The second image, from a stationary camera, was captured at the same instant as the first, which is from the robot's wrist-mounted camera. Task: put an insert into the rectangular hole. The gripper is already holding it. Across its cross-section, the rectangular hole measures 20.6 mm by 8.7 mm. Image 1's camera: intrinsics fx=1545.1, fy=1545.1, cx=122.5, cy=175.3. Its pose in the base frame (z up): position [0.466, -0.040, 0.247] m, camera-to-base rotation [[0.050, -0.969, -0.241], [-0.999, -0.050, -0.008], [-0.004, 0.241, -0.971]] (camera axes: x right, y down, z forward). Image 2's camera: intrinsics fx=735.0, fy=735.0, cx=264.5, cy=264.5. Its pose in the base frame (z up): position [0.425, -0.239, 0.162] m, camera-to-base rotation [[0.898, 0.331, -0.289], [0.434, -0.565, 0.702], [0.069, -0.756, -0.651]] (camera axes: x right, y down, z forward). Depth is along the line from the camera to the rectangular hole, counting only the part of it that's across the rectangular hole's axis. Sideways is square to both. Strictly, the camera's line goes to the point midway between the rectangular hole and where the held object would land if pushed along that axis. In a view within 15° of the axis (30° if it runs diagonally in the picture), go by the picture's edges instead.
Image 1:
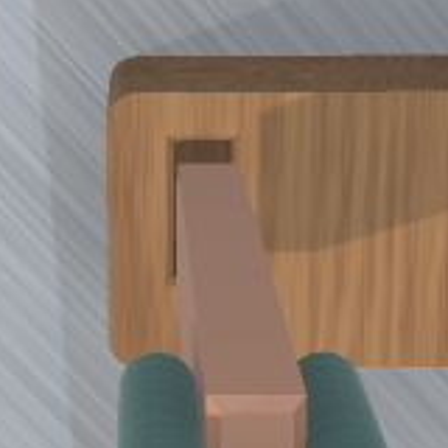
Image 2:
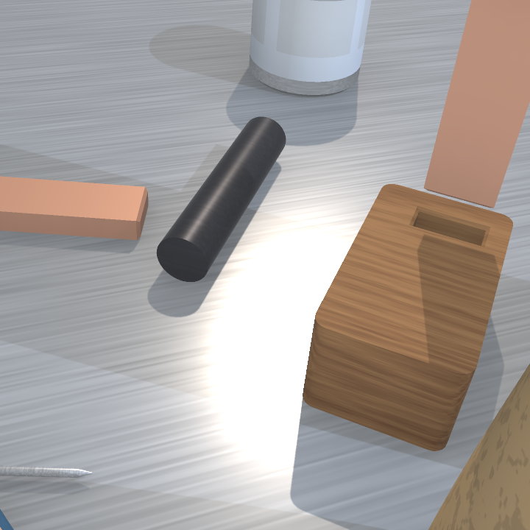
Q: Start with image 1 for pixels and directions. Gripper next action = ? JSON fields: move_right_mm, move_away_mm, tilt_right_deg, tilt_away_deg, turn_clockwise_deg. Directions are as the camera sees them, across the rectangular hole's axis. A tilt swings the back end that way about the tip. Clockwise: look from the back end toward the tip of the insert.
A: {"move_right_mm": 0.0, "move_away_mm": 0.2, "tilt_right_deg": 0, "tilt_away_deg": 0, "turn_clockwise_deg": 0}
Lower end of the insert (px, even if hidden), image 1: (207, 233)
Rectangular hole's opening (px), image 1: (203, 211)
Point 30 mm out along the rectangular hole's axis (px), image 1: (214, 274)
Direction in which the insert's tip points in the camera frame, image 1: [0.00, -0.24, 0.97]
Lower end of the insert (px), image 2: (460, 193)
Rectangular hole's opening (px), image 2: (450, 226)
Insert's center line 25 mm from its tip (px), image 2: (482, 116)
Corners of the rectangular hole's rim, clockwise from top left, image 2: (419, 208), (486, 227), (481, 244), (413, 224)
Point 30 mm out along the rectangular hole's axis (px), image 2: (475, 139)
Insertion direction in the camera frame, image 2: [-0.07, 0.76, 0.65]
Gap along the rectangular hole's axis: 11.9 mm
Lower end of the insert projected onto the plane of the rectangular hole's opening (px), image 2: (450, 226)
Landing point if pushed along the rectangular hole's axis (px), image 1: (203, 210)
